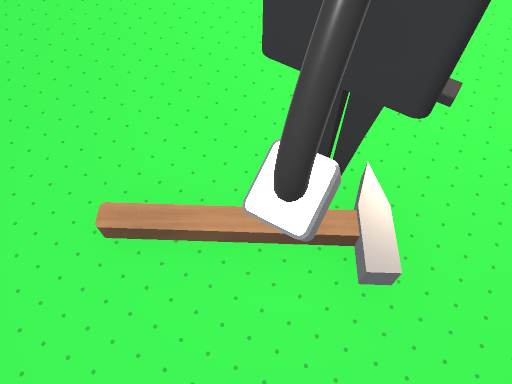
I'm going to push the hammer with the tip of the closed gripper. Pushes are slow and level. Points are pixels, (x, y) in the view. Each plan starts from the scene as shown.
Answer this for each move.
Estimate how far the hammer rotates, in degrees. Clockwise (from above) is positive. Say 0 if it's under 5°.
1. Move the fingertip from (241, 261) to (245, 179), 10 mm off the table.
30
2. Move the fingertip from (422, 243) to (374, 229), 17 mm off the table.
0
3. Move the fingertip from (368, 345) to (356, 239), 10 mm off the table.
0
